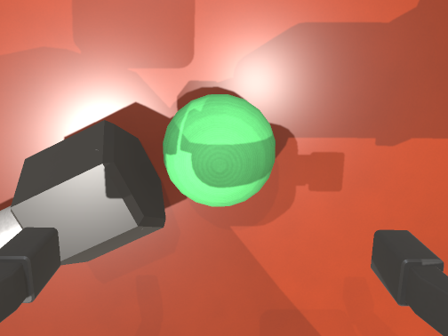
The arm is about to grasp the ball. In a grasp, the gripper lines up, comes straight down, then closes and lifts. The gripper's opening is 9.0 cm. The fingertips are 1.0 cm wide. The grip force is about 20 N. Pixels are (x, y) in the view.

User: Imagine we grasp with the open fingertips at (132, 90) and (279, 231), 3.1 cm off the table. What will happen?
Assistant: It's held firmly, and lifts cleanly.
